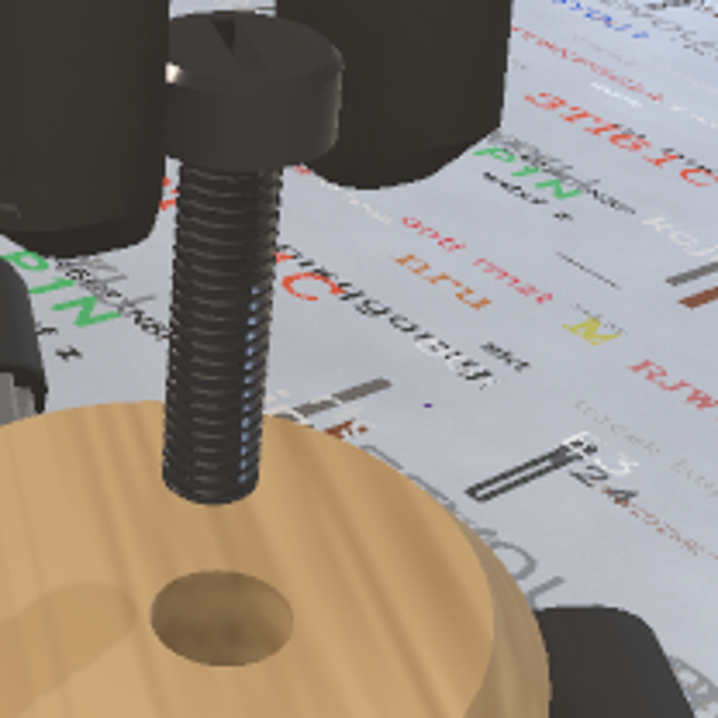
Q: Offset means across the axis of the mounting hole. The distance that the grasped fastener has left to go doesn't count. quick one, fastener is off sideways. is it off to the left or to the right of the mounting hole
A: to the left
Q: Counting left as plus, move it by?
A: -0.7 mm
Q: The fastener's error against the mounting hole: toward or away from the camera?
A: Away
